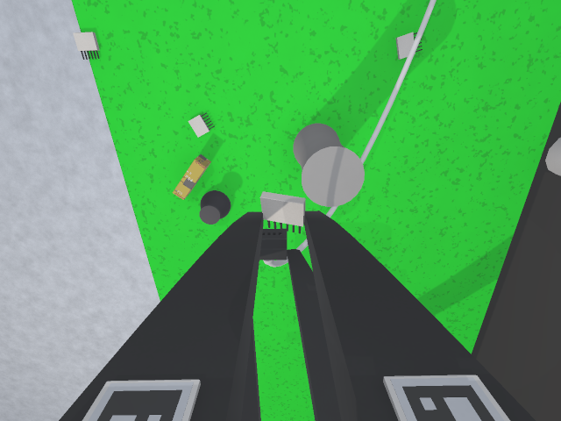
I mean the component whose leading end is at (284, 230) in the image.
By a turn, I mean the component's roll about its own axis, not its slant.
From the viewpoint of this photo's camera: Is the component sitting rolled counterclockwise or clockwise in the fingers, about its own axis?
clockwise
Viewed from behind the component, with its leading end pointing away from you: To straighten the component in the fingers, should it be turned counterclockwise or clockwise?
counterclockwise
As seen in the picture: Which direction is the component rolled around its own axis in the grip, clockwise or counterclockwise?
clockwise
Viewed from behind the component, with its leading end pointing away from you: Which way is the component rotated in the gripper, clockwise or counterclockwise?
clockwise
